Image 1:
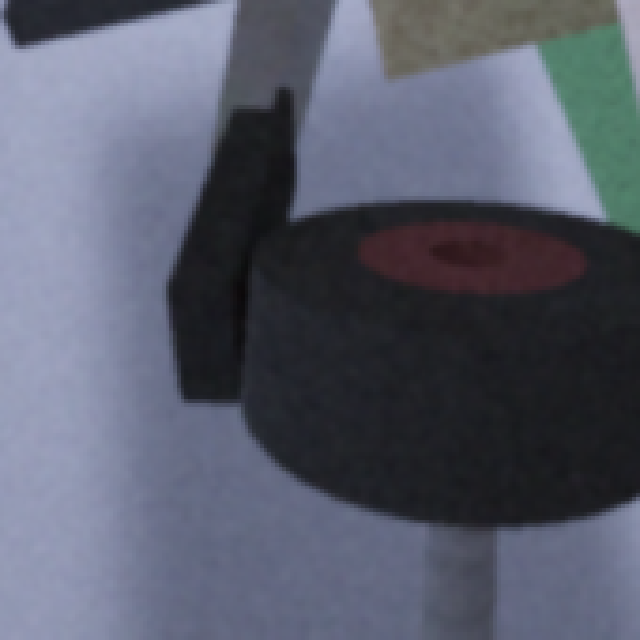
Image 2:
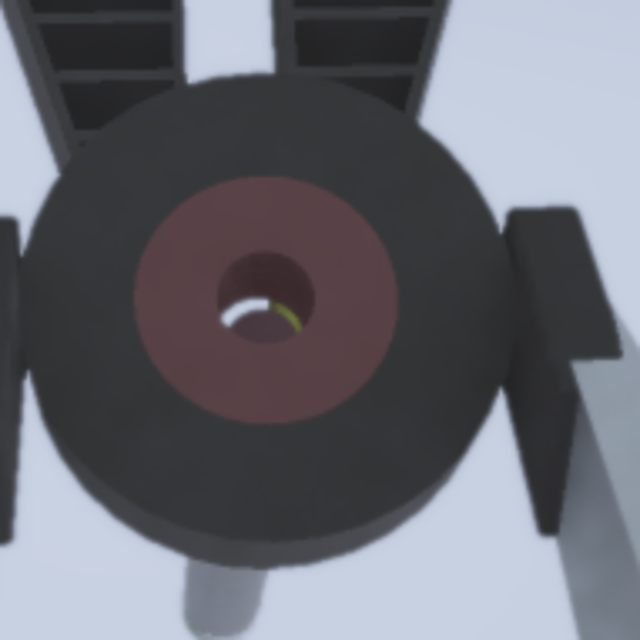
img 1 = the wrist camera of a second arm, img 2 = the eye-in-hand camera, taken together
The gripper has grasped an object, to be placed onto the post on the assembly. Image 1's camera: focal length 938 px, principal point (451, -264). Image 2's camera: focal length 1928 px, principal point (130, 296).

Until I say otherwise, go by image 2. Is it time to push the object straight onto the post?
Yes. It's lined up and straight, so slide it straight on.
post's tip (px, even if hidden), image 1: (462, 428)
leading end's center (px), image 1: (466, 402)
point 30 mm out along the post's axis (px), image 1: (473, 93)
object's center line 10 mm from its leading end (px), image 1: (470, 286)
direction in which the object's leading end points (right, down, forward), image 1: [-0.04, 0.97, -0.23]
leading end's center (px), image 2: (259, 342)
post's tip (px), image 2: (261, 344)
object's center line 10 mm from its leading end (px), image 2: (264, 308)
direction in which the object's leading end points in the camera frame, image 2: [0.02, 0.32, 0.95]
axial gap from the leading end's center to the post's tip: 2.0 mm
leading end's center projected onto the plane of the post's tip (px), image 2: (258, 348)
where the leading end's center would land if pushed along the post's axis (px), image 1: (466, 426)
